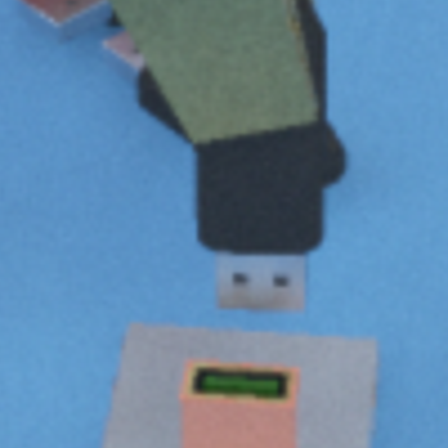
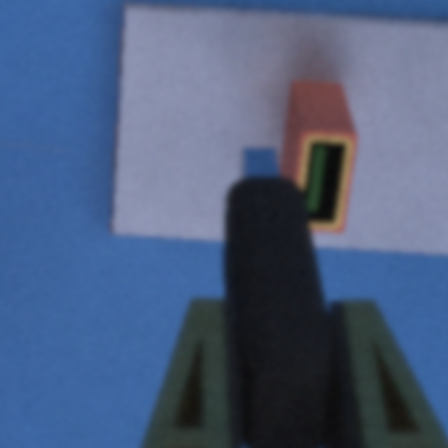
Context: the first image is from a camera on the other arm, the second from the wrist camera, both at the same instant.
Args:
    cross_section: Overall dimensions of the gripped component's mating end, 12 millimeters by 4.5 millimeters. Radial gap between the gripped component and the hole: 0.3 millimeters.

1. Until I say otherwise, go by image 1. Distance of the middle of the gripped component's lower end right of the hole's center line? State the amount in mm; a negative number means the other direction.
3.0
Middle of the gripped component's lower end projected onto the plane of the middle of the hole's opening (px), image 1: (261, 334)
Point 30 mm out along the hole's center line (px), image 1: (237, 209)
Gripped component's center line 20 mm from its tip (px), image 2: (267, 268)
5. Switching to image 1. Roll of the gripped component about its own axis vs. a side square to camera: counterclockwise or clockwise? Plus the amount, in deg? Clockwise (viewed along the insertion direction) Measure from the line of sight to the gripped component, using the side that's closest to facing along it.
3 deg clockwise
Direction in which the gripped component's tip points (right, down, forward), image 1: [0.04, 0.76, 0.65]
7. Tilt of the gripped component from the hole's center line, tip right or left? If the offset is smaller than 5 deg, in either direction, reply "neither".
neither
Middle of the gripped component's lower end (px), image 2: (256, 188)
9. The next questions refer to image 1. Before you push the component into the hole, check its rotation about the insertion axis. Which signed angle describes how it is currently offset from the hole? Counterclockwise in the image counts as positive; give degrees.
+3°
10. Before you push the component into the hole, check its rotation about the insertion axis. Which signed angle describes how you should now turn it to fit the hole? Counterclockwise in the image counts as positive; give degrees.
-3°
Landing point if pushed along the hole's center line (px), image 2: (254, 166)
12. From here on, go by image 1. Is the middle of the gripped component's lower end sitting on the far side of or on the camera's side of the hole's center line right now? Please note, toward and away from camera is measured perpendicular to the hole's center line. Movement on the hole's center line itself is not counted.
Far side
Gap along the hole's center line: 6.3 mm
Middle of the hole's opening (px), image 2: (323, 183)
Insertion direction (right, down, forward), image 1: [0.04, 0.76, 0.65]
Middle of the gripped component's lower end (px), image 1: (261, 300)
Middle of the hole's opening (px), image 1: (239, 383)
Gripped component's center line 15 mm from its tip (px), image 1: (260, 214)
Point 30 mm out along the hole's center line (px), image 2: (351, 304)
